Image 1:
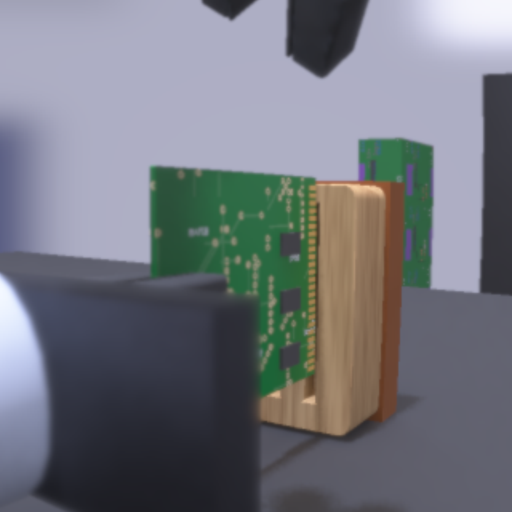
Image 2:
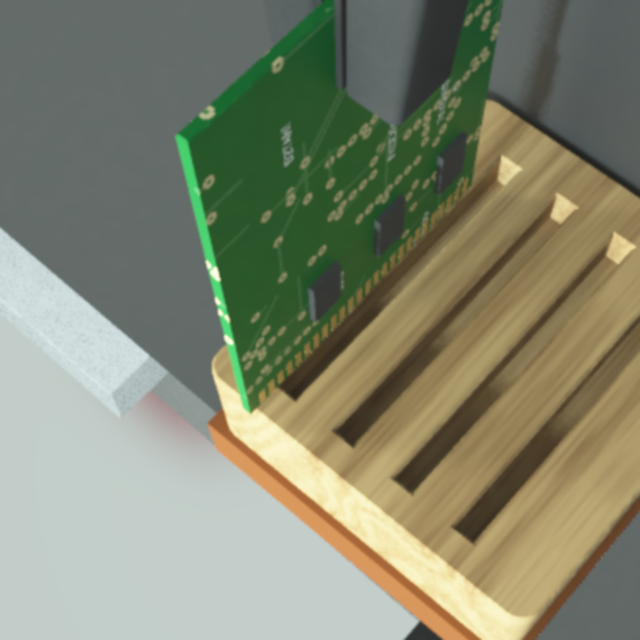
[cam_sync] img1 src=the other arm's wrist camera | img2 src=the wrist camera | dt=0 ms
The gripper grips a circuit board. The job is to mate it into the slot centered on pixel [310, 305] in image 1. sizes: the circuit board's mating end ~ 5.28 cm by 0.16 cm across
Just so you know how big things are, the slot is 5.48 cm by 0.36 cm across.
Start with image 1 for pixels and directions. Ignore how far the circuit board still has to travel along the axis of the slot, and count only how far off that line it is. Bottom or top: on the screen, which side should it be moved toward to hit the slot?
bottom

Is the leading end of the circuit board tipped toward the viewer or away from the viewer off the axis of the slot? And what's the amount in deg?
1° toward

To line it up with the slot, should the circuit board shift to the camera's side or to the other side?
the other side

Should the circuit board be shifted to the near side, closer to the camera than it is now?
No

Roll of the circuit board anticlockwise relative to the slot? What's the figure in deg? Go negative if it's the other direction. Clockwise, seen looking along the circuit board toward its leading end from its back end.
1
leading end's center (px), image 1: (313, 277)
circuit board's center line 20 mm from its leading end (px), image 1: (274, 284)
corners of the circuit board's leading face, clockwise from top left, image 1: (311, 180), (316, 180), (314, 371), (309, 370)
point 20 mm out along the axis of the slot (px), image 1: (273, 316)
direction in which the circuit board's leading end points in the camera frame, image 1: [0.52, -0.08, 0.85]
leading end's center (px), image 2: (361, 292)
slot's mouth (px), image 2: (403, 272)
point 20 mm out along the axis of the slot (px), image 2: (408, 197)
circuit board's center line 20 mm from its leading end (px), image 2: (362, 219)
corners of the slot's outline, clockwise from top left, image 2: (501, 157), (518, 169), (296, 398), (278, 384)
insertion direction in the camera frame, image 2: [0.00, 0.36, 0.93]
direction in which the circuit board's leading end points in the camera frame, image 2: [0.00, 0.35, 0.94]
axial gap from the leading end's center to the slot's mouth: 2 mm
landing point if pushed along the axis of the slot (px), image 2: (361, 300)
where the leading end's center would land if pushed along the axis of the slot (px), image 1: (317, 276)

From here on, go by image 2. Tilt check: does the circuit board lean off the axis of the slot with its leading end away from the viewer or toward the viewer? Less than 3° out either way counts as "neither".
neither

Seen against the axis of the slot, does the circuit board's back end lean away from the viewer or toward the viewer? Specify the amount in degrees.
0°

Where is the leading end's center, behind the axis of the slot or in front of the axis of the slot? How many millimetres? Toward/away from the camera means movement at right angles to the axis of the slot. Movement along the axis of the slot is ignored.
5 mm in front

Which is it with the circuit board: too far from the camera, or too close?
Too close to the camera, 5 mm.
